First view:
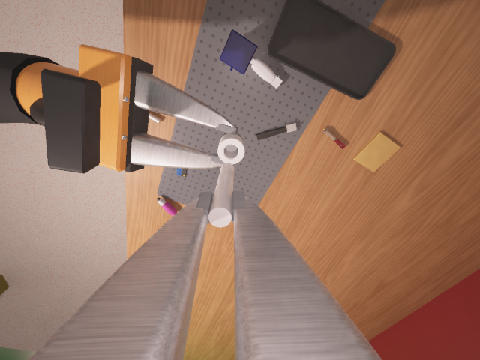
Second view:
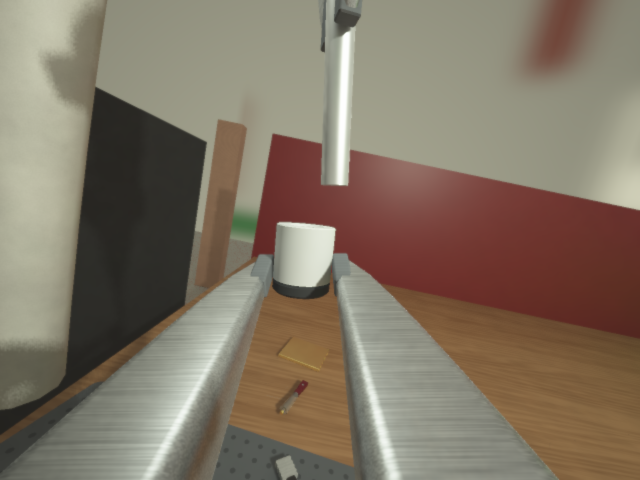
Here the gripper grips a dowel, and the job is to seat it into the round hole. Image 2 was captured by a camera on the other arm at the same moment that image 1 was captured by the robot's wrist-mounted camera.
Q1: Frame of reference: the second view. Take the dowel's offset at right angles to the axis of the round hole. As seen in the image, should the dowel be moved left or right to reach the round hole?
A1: Left

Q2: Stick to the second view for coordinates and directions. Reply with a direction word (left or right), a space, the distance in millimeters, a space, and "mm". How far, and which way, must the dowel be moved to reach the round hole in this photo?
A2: left 9.2 mm

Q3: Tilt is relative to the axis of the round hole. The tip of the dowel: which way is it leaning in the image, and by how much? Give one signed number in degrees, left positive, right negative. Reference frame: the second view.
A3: -4°

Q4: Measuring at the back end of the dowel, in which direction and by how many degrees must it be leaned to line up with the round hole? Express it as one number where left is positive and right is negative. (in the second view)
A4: -4°

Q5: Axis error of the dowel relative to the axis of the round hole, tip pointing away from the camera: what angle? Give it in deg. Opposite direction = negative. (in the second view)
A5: 3

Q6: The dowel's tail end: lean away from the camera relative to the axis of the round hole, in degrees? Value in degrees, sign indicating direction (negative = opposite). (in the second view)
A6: -3
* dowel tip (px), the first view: (227, 169)
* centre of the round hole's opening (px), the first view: (231, 151)
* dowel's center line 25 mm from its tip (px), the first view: (225, 180)
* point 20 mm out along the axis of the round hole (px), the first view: (231, 160)
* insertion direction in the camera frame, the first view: [-0.04, -0.43, 0.90]
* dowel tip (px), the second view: (334, 185)
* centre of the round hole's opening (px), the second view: (306, 225)
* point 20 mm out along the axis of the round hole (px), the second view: (311, 172)
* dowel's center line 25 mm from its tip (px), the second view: (337, 114)
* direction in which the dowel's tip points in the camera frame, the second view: [-0.03, 0.99, 0.16]
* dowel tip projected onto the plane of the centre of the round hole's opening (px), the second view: (330, 227)
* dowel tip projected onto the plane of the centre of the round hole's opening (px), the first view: (227, 161)
